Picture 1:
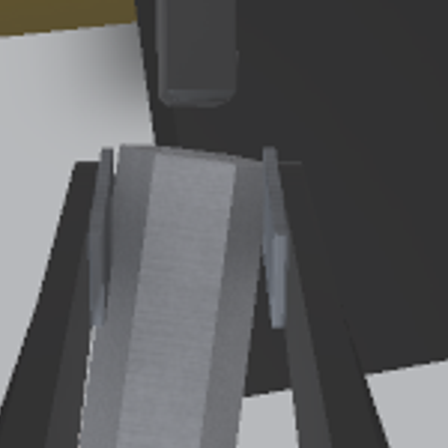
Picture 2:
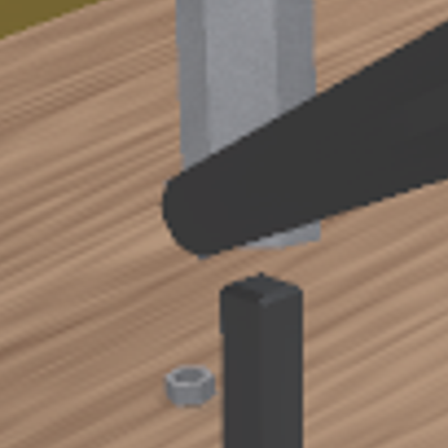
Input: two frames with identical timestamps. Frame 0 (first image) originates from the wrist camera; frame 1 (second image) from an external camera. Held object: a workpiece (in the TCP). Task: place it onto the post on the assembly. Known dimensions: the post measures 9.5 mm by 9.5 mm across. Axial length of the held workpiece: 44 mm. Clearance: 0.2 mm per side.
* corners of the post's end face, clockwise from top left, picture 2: (225, 283), (260, 271), (297, 283), (262, 294)
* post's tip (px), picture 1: (197, 103)
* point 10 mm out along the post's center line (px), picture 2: (260, 222)
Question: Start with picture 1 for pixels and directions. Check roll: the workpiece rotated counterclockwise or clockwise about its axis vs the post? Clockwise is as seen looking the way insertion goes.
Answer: counterclockwise
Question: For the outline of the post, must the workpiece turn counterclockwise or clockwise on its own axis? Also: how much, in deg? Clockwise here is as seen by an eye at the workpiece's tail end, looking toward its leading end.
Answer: 10 degrees clockwise
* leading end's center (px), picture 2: (252, 240)
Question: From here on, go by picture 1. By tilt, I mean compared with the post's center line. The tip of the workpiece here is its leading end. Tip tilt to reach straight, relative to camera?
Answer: 7° away from the camera.
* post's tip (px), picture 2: (261, 283)
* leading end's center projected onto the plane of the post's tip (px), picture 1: (195, 105)
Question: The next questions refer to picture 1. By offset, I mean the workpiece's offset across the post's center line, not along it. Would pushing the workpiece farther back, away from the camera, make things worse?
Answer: Yes
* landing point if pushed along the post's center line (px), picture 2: (253, 280)
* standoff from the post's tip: 6.6 mm
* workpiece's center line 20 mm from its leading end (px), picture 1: (176, 301)
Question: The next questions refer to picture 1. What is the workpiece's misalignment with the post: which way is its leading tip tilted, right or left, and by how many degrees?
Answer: Right, 8 degrees
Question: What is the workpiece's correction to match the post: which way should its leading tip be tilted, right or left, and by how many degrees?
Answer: Left, 8 degrees
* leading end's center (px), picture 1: (196, 153)
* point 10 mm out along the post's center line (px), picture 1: (198, 177)
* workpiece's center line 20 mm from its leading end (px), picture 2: (248, 112)
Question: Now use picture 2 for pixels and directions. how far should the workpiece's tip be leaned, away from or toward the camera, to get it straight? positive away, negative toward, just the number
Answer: +11°
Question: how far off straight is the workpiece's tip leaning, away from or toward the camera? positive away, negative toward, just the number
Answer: -11°
